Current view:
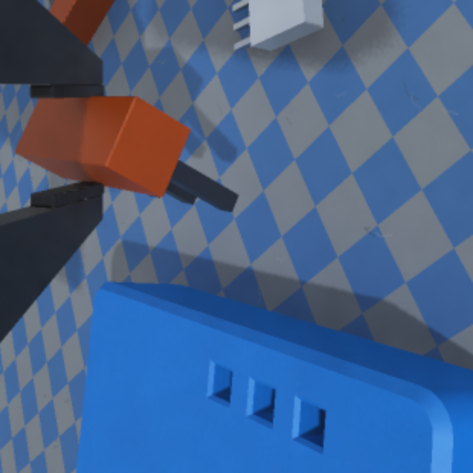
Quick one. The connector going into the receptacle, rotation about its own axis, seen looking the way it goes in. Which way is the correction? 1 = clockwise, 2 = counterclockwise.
2
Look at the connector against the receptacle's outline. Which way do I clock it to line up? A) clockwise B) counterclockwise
B
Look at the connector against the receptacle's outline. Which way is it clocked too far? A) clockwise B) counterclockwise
A
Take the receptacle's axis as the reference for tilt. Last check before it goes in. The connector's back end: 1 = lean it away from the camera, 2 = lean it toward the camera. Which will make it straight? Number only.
1
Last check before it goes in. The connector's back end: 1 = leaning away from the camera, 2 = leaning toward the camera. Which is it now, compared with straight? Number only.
2
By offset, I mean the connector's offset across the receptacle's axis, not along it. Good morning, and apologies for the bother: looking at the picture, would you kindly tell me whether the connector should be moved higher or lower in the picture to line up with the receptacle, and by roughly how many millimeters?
Lower, by 37.4 mm
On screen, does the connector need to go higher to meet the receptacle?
No
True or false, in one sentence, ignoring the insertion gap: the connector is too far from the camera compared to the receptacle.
True, it is too far from the camera.
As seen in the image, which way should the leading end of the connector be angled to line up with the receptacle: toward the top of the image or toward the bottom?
top
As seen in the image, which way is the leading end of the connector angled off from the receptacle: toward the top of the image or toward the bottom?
bottom
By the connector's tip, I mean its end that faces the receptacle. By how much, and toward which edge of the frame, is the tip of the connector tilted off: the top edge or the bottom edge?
18° toward the bottom edge
